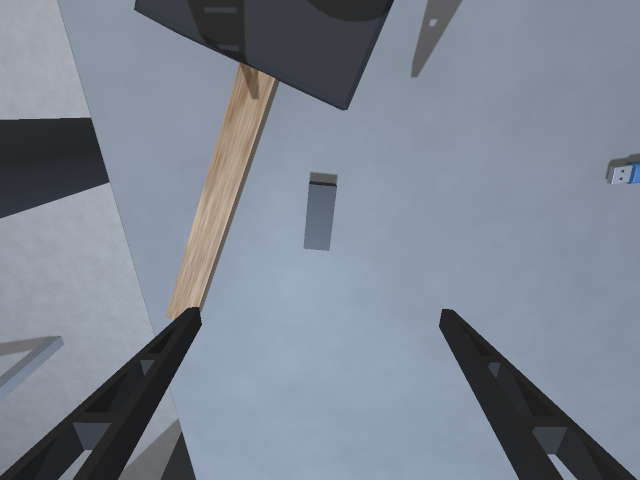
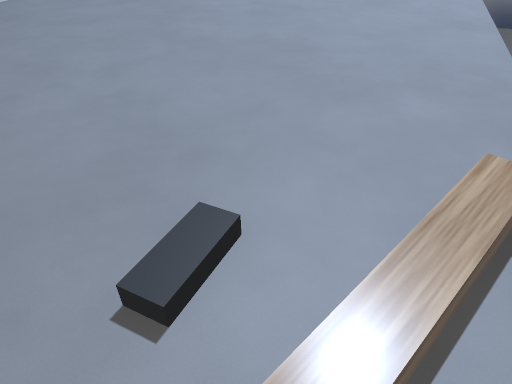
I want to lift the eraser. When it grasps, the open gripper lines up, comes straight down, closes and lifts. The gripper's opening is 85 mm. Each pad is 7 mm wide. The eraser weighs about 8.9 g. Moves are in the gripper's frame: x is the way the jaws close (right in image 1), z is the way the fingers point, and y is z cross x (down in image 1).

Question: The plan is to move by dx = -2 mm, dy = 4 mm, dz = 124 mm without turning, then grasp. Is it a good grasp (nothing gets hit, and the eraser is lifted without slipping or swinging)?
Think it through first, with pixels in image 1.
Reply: Open fingertips: (260, 217) and (377, 218)
Their height above the table: 16 mm
Way in: clear.
Between the pads: nothing. They close 5 mm short of it.
Answer: No

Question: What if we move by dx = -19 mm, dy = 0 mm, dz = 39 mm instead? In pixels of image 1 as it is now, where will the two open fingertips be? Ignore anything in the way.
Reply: (189, 266) and (371, 267)

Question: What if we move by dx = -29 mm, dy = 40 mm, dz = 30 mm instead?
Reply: (175, 347) and (348, 349)

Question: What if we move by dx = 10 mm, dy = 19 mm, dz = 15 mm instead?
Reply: (242, 333) and (445, 334)
